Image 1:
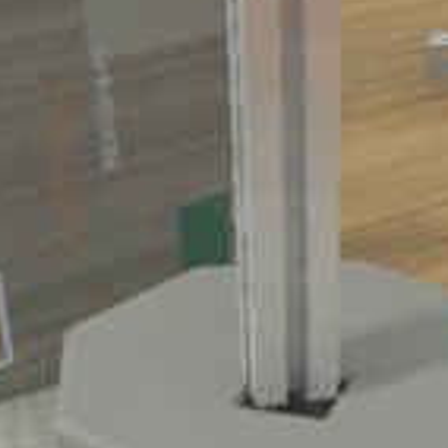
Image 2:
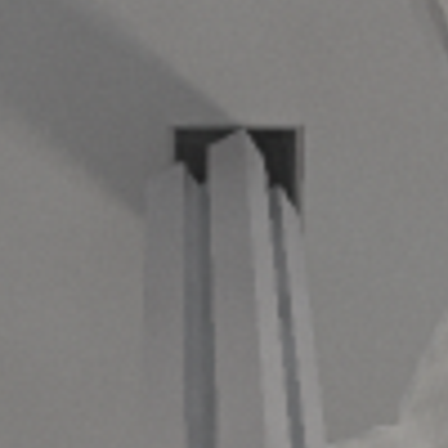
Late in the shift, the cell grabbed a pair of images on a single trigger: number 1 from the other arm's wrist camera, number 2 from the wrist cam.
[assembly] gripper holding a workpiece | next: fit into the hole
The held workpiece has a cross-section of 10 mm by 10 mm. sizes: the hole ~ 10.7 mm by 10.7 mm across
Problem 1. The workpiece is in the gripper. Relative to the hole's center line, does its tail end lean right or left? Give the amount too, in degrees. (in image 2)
0°
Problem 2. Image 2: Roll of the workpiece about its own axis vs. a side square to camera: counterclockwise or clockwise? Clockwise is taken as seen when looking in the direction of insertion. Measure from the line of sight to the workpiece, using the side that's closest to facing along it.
counterclockwise
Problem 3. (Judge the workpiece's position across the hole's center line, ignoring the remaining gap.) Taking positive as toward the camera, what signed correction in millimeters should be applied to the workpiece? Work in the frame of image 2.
+1.0 mm
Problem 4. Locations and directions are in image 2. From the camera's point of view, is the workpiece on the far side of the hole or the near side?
The far side
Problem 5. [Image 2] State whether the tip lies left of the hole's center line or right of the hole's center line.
left
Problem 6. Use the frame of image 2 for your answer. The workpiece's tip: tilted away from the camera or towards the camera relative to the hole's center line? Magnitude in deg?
0°
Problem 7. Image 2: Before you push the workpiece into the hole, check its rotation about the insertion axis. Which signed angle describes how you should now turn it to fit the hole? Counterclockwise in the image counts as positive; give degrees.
-30°
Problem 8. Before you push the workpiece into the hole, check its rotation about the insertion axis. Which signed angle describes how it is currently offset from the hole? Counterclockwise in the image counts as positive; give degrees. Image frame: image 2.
+30°
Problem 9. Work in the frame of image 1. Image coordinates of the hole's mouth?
(294, 388)
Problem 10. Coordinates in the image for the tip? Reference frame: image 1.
(289, 381)
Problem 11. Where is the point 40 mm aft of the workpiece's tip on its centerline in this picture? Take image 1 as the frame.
(283, 48)
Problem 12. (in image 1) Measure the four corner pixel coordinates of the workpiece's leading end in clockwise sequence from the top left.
(241, 366), (319, 357), (338, 397), (256, 406)
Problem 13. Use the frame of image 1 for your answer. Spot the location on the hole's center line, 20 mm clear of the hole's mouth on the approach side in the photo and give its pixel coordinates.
(291, 233)
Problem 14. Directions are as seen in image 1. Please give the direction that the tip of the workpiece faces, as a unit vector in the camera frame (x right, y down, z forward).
[-0.01, 0.82, 0.58]
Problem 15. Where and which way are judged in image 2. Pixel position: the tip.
(223, 198)
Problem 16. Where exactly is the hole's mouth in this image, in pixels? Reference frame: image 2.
(235, 186)
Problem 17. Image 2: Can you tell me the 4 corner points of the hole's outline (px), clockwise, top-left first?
(175, 131), (295, 131), (294, 240), (176, 241)
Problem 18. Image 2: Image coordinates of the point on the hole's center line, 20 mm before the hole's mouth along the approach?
(240, 299)
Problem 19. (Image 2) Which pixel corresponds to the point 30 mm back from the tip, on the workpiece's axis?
(231, 378)
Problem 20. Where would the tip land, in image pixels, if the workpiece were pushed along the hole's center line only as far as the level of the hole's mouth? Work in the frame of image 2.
(223, 197)
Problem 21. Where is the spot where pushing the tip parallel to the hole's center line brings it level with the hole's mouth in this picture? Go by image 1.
(289, 383)
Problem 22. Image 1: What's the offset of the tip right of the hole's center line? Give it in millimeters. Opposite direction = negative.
-0.6
